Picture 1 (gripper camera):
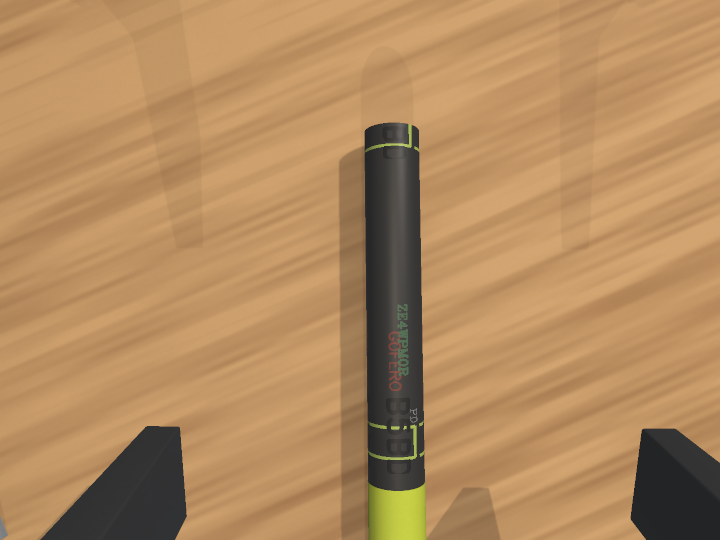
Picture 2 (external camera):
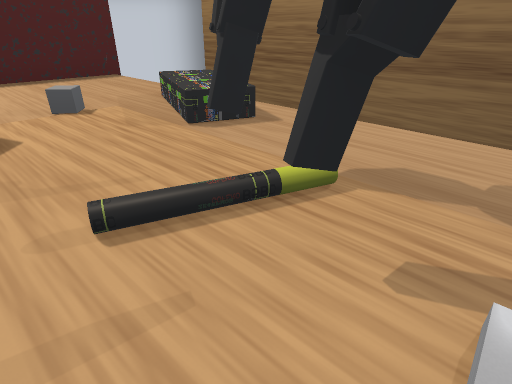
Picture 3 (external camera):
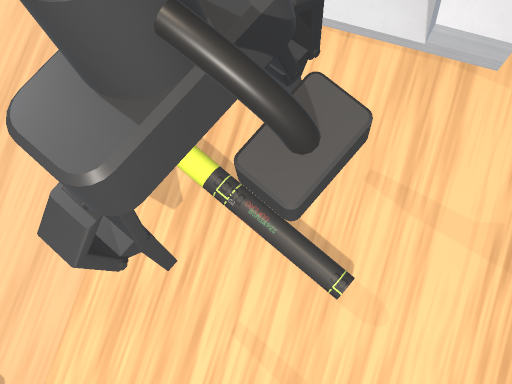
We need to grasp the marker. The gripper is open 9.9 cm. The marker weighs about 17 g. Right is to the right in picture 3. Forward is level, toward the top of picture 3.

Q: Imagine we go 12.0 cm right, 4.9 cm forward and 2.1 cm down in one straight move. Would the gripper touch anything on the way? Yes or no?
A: Yes
